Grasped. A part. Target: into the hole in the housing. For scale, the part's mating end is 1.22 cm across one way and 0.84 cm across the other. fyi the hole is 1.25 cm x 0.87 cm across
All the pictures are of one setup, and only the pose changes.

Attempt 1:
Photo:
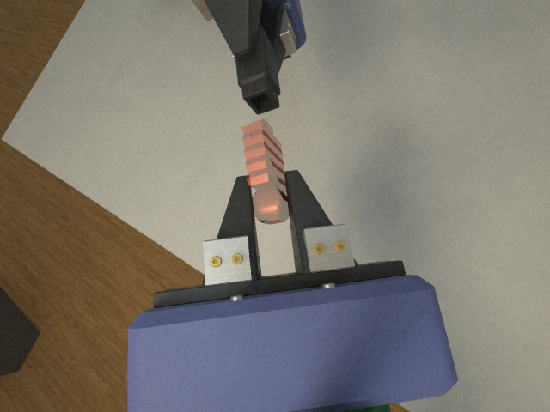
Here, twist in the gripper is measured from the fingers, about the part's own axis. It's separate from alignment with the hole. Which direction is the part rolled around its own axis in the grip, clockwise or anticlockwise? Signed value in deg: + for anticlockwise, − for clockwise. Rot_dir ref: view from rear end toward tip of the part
22
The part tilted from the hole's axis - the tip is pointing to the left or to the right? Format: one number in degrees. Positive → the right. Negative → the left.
0
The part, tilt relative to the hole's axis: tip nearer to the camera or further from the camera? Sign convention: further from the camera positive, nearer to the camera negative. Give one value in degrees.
1
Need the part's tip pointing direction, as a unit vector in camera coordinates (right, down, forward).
[-0.12, -0.97, 0.23]
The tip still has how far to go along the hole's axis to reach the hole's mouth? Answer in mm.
10.8 mm

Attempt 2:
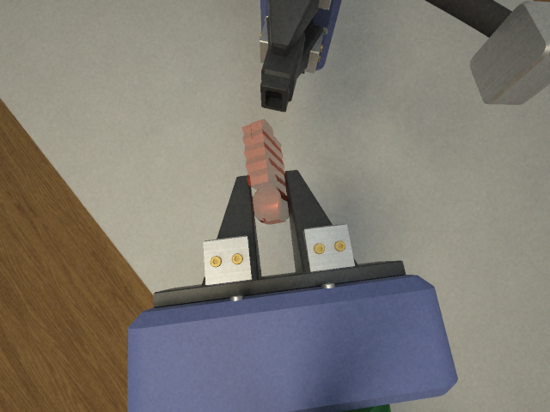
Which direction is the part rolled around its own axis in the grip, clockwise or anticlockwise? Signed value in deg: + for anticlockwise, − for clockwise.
22
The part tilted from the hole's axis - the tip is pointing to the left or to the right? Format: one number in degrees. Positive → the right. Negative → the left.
-20
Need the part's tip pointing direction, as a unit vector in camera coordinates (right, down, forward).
[-0.12, -0.97, 0.23]
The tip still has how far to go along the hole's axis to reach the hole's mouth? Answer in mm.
13.8 mm

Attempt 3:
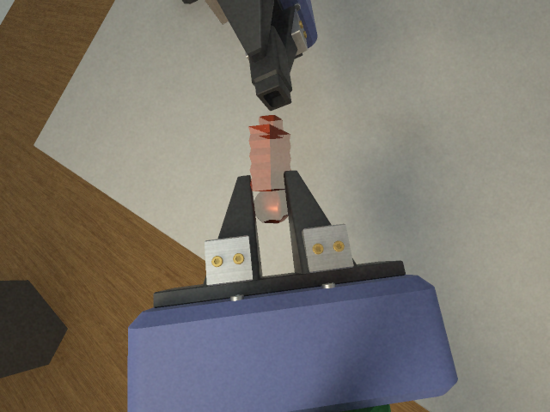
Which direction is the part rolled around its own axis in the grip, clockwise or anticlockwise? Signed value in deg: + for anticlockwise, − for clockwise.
26
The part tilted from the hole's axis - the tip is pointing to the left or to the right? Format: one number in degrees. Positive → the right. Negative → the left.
7
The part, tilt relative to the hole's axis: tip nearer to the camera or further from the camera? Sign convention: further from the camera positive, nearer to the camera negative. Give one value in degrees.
-19
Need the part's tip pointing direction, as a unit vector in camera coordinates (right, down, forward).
[-0.02, -0.99, -0.10]
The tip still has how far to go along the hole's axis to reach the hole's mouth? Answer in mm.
17.3 mm

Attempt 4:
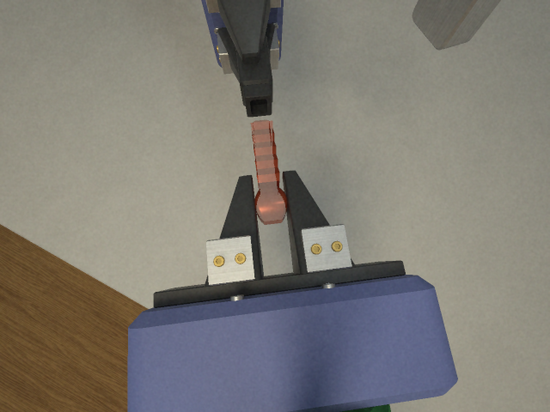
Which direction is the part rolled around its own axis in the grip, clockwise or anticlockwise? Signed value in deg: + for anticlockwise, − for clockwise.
0
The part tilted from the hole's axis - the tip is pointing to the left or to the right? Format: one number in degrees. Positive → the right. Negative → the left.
0
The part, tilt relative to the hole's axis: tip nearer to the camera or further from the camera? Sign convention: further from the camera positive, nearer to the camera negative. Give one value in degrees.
0
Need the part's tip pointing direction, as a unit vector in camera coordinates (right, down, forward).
[-0.12, -0.97, 0.23]
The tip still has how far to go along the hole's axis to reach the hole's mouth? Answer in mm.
11.3 mm

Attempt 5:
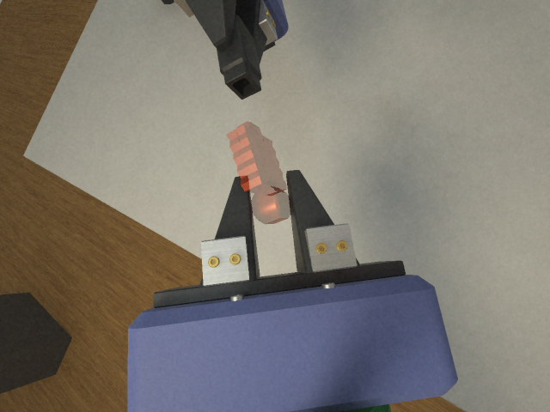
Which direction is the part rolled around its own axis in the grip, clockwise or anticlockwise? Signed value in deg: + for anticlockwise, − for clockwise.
30
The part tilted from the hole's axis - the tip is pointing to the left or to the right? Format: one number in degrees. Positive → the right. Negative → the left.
-6
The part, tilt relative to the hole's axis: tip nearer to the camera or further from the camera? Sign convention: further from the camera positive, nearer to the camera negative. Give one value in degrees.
-1
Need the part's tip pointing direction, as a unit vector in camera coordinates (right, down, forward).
[-0.29, -0.93, 0.20]
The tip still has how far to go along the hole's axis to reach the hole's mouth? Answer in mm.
27.0 mm

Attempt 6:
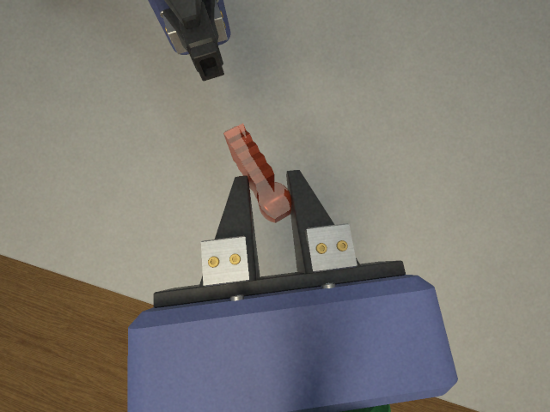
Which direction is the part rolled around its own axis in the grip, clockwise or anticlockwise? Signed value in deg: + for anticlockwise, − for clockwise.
1
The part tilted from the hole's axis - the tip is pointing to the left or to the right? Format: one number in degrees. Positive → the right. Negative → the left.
-13
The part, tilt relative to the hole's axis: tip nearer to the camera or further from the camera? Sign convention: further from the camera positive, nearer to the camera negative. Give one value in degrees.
2
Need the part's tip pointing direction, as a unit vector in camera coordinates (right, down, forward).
[-0.51, -0.82, 0.24]
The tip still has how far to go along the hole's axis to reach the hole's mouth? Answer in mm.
46.2 mm

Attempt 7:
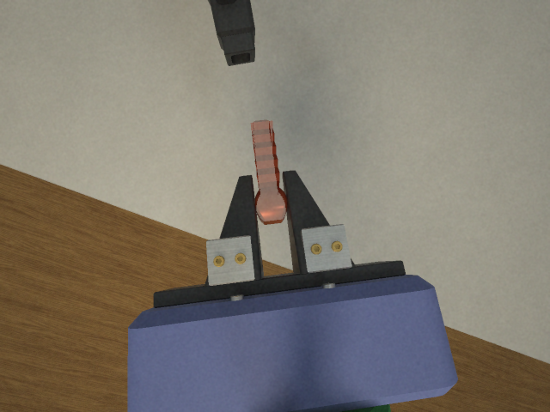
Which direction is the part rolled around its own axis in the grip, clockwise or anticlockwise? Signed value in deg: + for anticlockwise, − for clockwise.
0
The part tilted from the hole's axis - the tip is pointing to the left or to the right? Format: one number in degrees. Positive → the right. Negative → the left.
4
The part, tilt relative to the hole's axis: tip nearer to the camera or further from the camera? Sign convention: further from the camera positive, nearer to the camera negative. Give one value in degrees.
28
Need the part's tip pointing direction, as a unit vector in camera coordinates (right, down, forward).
[-0.12, -0.97, 0.23]
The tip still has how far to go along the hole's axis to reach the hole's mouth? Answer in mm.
31.2 mm
